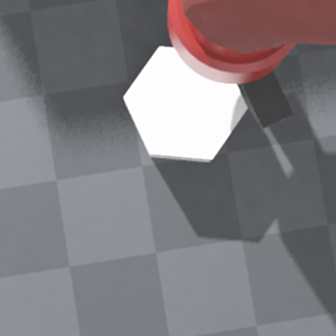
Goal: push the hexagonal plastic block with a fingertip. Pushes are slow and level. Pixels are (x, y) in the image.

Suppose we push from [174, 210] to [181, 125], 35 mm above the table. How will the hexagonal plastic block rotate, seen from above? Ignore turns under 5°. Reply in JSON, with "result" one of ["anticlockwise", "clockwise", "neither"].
{"result": "neither"}
